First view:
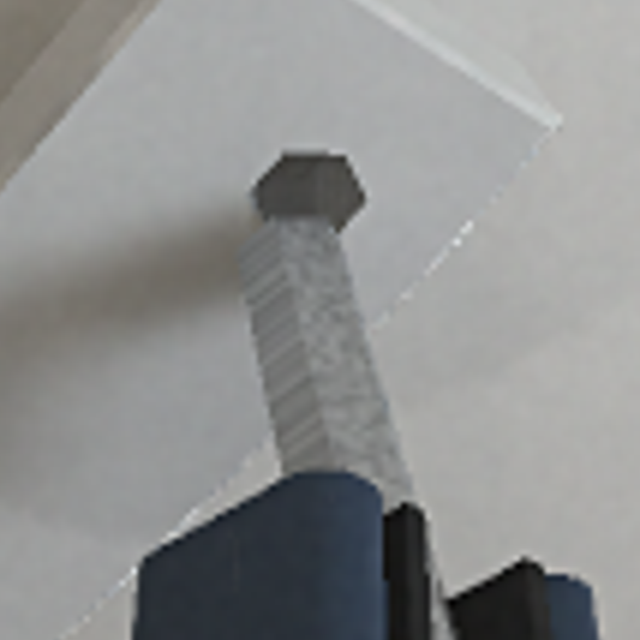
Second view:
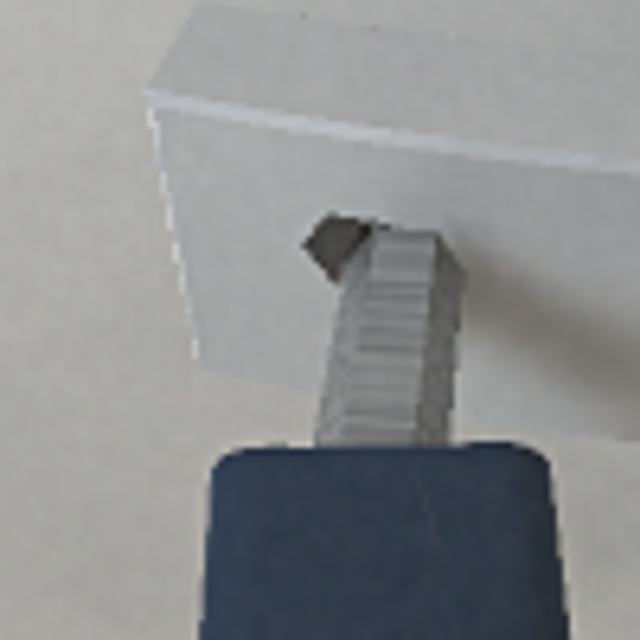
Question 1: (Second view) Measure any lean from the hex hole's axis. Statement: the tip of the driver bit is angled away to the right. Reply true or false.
false
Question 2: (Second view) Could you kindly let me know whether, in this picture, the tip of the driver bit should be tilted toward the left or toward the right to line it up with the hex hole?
The tip should be tilted toward the right.
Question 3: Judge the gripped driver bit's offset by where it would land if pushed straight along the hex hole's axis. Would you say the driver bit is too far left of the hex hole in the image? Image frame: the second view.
No
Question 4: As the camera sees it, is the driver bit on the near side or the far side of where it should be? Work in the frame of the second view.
the near side
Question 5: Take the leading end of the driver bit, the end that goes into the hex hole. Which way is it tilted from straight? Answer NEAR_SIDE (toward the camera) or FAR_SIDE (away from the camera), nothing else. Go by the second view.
FAR_SIDE
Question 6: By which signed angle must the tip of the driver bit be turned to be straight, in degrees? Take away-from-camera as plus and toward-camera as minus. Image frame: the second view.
-11°
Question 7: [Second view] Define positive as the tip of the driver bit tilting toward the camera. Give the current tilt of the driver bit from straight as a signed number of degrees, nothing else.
-11
